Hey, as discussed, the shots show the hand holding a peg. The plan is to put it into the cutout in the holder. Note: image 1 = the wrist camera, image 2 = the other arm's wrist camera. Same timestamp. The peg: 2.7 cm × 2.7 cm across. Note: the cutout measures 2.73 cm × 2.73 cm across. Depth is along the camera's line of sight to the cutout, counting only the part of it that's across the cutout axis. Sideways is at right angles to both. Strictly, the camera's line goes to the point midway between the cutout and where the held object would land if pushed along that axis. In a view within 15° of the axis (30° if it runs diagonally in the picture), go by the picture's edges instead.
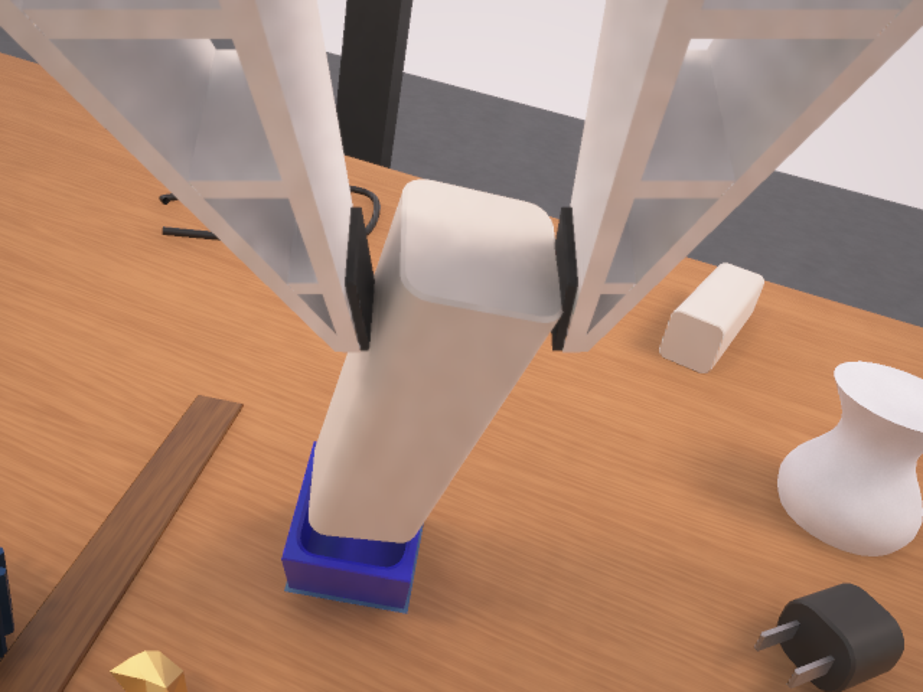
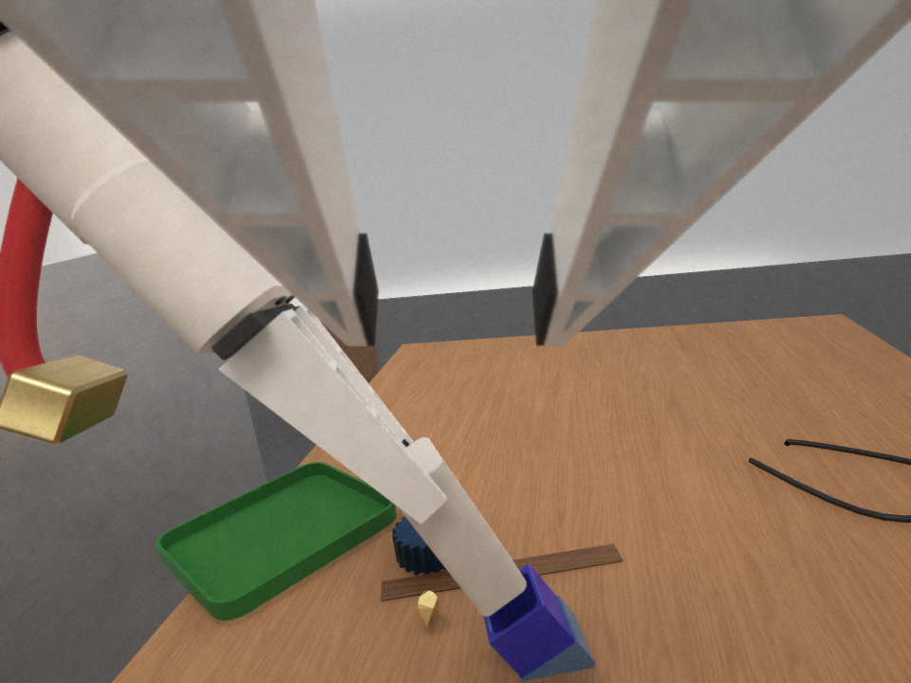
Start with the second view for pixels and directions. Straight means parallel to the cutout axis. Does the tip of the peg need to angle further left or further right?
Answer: Further right
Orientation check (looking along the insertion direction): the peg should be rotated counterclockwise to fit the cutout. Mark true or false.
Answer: False
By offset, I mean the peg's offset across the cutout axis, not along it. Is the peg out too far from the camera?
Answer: No
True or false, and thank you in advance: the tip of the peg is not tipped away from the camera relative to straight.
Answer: False
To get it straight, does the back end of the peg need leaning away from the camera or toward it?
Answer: Away from the camera
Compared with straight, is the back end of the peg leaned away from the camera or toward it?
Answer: Toward the camera
